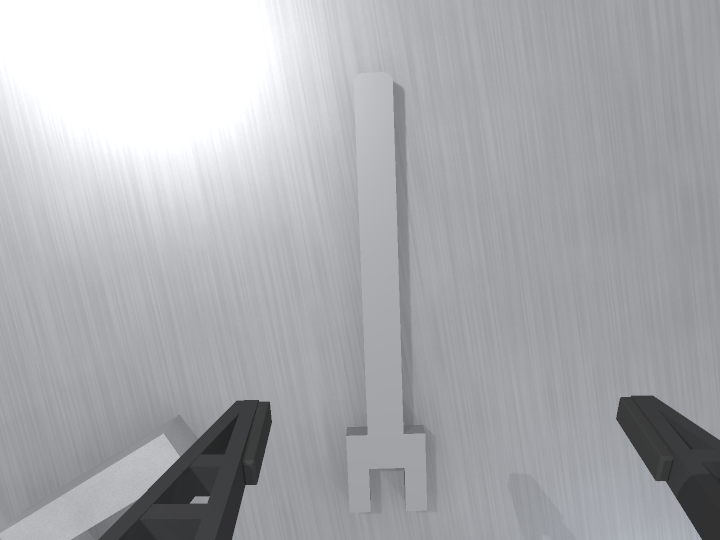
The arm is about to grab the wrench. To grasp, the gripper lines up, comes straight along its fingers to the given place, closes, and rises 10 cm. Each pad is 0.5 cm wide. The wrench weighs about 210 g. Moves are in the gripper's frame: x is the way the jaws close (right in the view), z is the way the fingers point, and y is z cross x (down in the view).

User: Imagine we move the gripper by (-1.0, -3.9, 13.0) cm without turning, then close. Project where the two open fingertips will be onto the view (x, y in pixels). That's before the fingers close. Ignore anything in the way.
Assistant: (289, 115) and (466, 111)

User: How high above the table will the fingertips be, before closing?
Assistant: 1.3 cm

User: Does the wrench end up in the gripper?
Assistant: No.
